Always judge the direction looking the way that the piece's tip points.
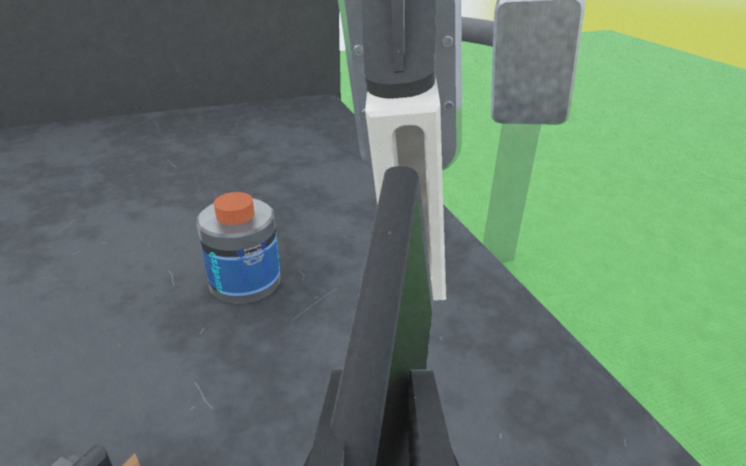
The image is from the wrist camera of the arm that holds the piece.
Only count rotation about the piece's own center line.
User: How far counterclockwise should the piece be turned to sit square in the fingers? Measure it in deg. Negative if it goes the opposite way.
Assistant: -8
